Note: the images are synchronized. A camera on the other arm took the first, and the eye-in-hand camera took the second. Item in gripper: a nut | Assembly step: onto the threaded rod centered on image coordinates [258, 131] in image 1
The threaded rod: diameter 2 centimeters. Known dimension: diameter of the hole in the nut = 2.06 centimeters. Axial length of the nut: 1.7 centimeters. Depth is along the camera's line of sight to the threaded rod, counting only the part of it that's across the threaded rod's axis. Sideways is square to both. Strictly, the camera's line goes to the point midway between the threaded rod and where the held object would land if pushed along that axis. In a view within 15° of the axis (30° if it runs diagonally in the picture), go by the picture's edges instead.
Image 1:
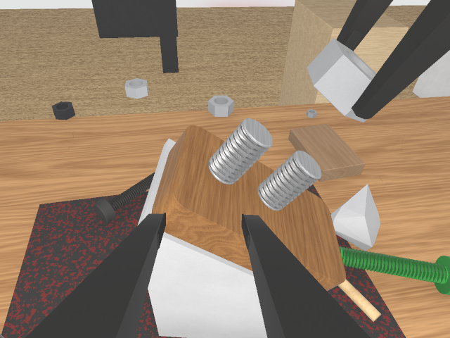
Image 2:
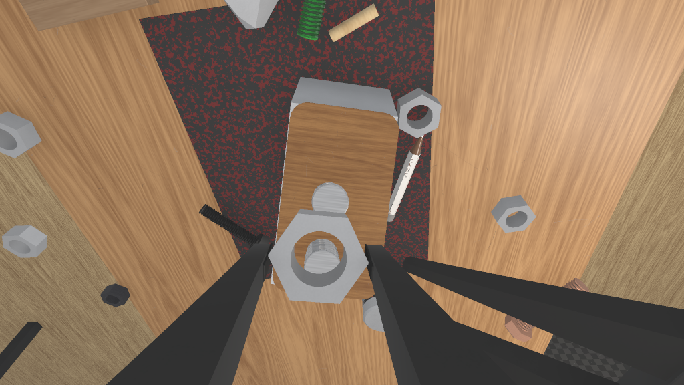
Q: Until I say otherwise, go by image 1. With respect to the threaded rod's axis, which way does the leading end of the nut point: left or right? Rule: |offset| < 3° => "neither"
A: neither
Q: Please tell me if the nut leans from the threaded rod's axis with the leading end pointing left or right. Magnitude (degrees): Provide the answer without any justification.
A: 0°
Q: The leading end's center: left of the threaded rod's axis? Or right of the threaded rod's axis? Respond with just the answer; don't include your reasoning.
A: right
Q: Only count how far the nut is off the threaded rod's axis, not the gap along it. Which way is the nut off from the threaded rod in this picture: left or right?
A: right
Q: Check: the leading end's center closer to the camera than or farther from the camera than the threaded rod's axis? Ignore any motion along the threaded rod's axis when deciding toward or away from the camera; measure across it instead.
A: farther
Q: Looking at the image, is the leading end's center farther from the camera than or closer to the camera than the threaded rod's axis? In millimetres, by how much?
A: farther, 11.0 mm
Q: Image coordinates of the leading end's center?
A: (334, 95)
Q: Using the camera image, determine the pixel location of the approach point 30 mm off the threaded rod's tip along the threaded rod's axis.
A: (300, 87)
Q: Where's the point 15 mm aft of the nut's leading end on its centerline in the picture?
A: (360, 70)
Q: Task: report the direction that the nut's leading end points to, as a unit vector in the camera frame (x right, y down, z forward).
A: [-0.57, 0.61, 0.56]
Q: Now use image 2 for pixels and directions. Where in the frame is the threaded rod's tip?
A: (322, 268)
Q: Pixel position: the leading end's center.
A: (319, 249)
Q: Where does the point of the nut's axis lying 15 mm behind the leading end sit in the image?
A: (318, 257)
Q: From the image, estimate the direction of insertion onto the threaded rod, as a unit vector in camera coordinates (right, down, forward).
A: [-0.06, -0.06, 1.00]
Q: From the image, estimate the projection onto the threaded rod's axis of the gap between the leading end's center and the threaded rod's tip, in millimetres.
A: 35.3 mm
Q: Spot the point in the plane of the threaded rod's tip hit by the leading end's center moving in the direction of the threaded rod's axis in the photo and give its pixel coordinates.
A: (319, 234)
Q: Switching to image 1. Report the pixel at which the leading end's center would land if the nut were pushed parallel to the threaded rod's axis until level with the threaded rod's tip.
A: (284, 143)
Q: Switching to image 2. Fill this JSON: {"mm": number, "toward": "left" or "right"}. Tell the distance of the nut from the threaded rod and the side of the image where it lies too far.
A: {"mm": 1.5, "toward": "left"}
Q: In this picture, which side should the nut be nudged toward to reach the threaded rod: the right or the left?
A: It should be nudged toward the right.
